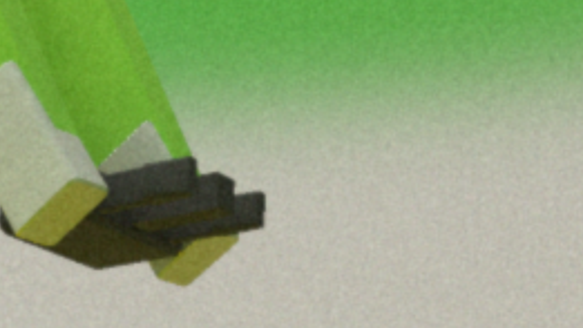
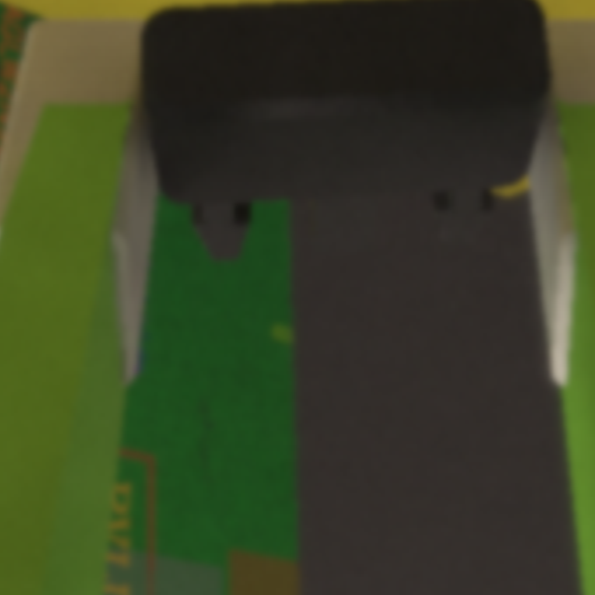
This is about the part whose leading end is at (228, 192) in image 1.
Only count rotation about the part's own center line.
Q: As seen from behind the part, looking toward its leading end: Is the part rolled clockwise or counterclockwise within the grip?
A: Counterclockwise
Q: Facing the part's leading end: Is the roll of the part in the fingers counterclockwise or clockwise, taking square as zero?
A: Clockwise
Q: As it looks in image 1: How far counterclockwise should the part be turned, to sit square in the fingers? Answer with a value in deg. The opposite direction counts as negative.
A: 4
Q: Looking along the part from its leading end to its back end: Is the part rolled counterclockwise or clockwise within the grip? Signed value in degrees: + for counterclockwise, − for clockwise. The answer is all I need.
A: -4
